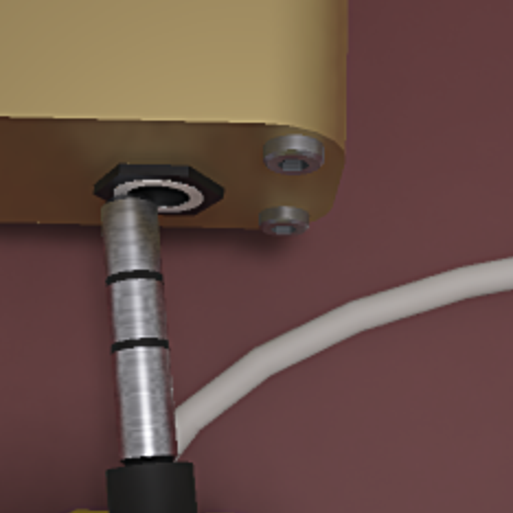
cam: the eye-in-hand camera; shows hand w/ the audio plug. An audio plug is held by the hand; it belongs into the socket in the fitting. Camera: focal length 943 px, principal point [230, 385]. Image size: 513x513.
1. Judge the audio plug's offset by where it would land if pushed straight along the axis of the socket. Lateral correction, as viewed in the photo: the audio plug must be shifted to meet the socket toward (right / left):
Right
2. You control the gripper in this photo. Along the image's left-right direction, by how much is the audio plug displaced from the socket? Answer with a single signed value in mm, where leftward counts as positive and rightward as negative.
+3.3 mm
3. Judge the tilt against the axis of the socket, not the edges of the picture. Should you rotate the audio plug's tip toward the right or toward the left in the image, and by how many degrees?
Toward the right, 7°
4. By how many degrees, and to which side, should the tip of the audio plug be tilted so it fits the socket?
7° to the right
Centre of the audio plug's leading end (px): [128, 200]
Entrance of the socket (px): [158, 196]
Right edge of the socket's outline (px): [190, 198]
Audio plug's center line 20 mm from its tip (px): [142, 375]
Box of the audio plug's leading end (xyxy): [108, 193, 148, 207]
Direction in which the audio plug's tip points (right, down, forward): [-0.09, -0.98, 0.15]
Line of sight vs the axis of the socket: 70 degrees
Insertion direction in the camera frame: [0.03, -0.99, 0.15]
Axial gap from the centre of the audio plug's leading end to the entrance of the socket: 0.4 mm
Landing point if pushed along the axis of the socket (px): [128, 197]
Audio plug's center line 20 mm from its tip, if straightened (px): [119, 376]
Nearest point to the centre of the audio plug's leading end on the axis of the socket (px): [158, 200]
